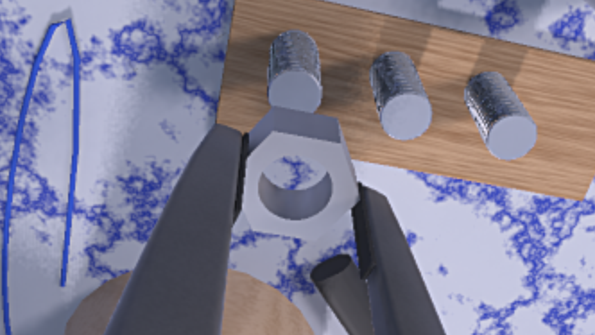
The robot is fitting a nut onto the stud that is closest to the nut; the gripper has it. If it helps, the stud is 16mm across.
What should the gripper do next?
It's lined up and straight, so guide it straight on.
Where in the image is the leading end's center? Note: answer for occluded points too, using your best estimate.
[295, 160]
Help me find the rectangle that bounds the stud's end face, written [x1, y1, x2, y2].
[268, 71, 320, 118]
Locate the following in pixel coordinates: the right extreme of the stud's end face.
[320, 95]
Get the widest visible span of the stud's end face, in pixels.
51
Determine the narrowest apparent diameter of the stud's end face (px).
47
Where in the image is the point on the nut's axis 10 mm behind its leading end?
[295, 180]
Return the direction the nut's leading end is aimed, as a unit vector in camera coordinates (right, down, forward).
[-0.07, -0.53, 0.85]
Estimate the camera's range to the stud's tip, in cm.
20.9 cm
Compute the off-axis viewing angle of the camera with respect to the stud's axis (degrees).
23
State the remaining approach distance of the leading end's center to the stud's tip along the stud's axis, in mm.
39.1 mm
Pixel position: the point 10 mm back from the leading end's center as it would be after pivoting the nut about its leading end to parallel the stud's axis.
[295, 180]
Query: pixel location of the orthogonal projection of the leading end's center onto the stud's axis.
[294, 160]
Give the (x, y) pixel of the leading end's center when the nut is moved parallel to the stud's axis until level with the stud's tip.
[294, 95]
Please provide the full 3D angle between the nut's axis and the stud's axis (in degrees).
0
